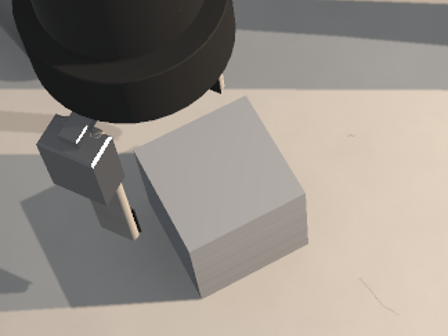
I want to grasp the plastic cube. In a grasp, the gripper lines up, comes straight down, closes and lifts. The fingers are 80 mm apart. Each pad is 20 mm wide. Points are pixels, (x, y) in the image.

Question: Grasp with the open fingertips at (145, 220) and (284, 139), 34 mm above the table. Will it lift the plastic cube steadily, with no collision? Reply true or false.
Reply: true
